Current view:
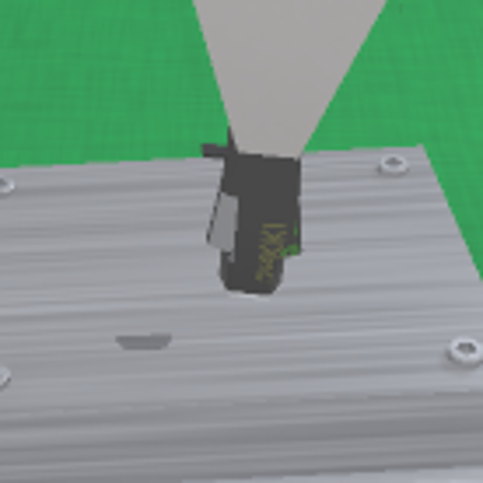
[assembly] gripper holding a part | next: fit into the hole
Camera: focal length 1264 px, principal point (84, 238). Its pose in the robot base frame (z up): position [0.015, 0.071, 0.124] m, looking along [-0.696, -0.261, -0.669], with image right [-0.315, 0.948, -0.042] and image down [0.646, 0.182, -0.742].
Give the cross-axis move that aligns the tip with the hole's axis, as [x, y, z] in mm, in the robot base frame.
[-3.1, -12.6, -0.6]
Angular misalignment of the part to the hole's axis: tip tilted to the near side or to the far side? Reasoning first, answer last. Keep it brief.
Tip at (248, 289)
10 mm back along its center line: (255, 224)
If it were straight, that would be at (252, 213)
The difference has a component of 9.5 px to the near side
At about 5.96 px/mm, that's 9.5 / 5.96 = 1.6 mm
Its rear end leans asin(1.6 / 10) = 9° that way, so its tip points to the far side
Answer: far side
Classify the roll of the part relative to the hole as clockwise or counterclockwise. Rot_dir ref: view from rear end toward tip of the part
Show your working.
Across its tip, its midline runs from (218, 285) to (279, 293)
Matched to the hole, that would run from (217, 291) to (279, 288)
So it's rolled about 13° clockwise
Answer: clockwise
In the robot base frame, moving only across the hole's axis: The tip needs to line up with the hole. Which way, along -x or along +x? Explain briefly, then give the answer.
Move right ≈ -11.4 mm, along [-0.25, 0.97, 0.01]
Move to the far side ≈ 6.2 mm, along [-0.97, -0.24, -0.08]
x: -11.4 × -0.25 + 6.2 × -0.97 = -3.2 mm
Answer: -x
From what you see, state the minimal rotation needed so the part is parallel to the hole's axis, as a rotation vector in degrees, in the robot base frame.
[4, -8, 0]
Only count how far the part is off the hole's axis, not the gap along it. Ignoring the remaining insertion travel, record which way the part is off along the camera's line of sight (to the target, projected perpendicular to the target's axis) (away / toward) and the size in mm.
Toward, 6.2 mm
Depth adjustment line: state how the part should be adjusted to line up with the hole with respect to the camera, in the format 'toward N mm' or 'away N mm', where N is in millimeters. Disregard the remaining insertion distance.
away 6.2 mm
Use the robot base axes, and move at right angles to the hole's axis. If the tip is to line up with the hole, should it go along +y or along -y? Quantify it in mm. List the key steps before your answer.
Move right ≈ -11.4 mm, along [-0.25, 0.97, 0.01]
Move to the far side ≈ 6.2 mm, along [-0.97, -0.24, -0.08]
y: -11.4 × 0.97 + 6.2 × -0.24 = -12.5 mm
Answer: -y, 12.5 mm
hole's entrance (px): (144, 342)
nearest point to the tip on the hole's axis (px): (142, 252)
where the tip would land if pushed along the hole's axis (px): (244, 381)
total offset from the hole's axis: 13.0 mm
